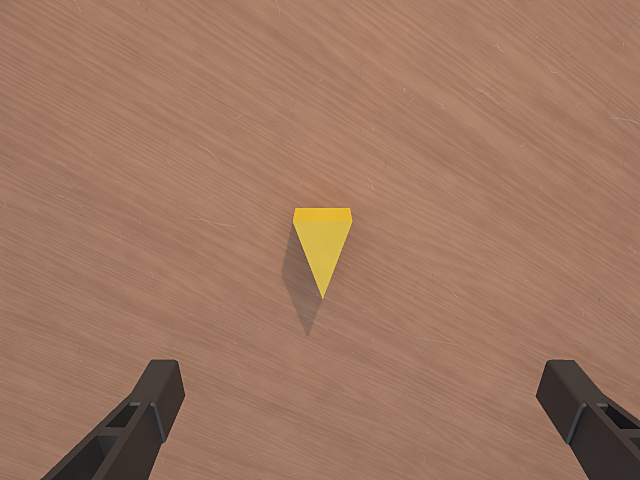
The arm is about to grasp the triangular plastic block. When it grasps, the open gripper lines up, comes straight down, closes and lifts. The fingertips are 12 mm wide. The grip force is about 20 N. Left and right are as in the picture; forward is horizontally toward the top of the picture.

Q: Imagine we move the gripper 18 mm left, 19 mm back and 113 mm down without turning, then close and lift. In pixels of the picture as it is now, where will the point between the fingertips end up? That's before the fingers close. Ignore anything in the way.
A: [311, 259]

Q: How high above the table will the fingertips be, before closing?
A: 9 mm

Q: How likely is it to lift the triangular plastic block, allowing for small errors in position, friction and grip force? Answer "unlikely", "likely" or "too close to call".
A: likely

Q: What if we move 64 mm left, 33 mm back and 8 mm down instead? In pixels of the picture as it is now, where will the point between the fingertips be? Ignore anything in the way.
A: [173, 431]

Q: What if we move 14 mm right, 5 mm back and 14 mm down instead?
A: [395, 358]

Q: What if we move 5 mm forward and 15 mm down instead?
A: [356, 332]

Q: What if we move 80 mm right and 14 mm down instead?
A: [600, 347]
